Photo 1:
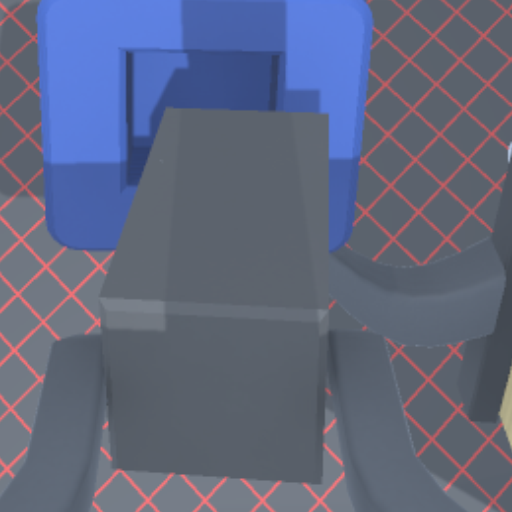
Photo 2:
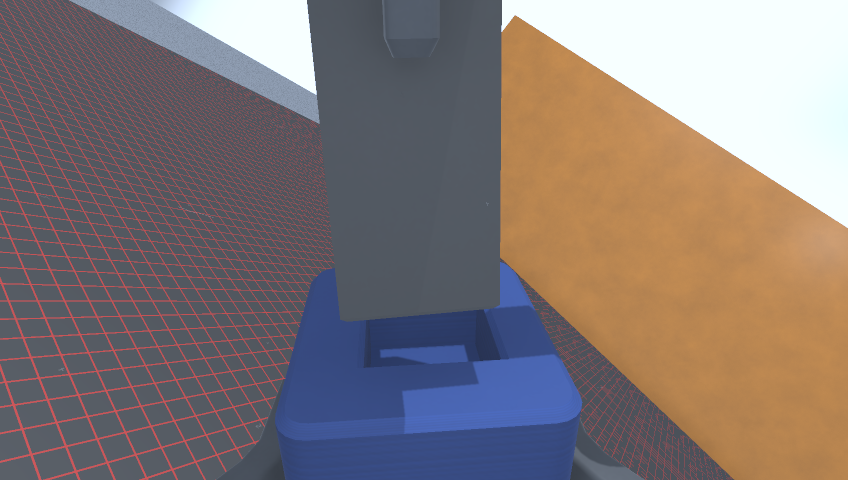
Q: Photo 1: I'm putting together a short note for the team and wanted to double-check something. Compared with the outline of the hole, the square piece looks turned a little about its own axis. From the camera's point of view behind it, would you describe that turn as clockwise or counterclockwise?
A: Counterclockwise
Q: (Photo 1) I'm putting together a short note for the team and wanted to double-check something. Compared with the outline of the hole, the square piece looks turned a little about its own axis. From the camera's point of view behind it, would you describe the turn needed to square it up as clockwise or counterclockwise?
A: Clockwise
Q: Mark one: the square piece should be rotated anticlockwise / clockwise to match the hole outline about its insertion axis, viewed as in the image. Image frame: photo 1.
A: clockwise
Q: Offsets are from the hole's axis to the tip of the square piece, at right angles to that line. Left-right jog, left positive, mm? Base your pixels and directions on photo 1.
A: 6.6 mm
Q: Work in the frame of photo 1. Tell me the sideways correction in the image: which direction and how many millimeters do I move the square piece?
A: Left, 6.6 mm
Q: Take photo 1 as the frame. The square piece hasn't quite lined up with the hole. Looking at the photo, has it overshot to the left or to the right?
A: It has overshot to the right.
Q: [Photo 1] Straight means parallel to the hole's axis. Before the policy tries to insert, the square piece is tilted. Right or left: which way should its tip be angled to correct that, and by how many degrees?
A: Left, 7 degrees
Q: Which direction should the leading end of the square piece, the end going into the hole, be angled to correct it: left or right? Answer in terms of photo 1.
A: left
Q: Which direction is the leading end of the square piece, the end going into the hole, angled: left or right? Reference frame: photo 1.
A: right
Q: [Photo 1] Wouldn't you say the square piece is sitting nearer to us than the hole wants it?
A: No
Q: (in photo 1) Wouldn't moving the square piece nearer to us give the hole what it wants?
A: Yes
